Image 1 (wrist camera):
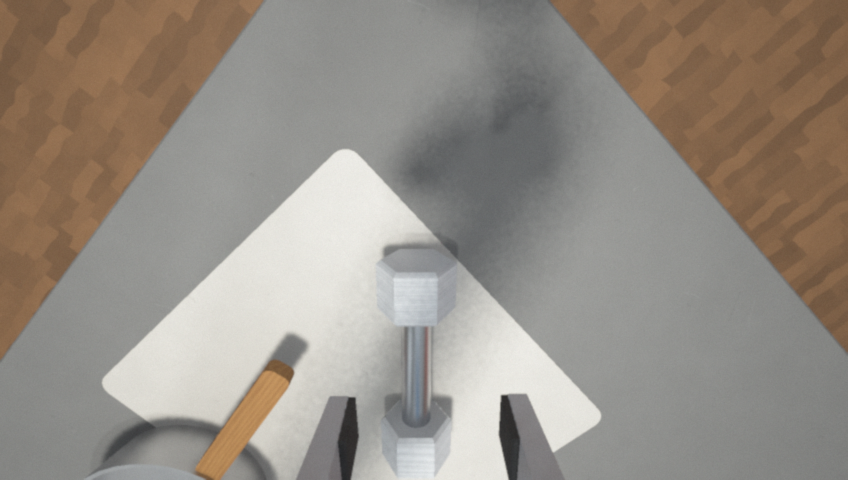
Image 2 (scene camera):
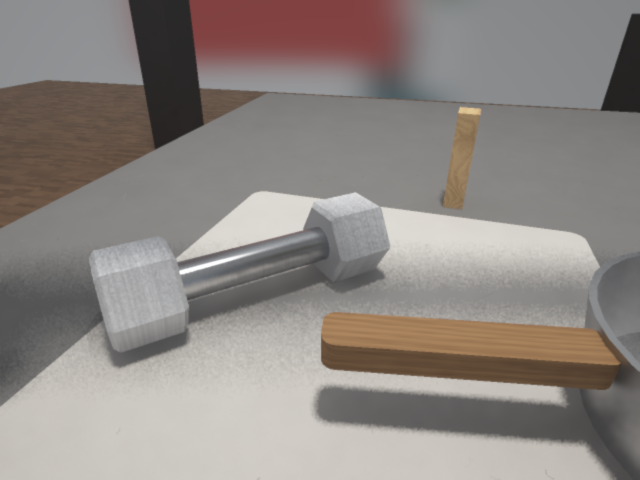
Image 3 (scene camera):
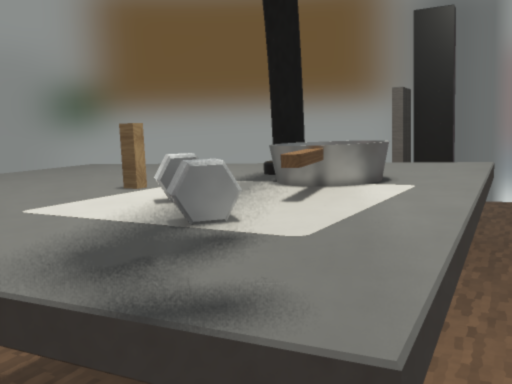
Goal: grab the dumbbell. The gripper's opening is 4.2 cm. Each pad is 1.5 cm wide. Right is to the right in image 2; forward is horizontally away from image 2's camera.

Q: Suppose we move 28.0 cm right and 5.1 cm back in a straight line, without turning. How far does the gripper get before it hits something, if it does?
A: All the way
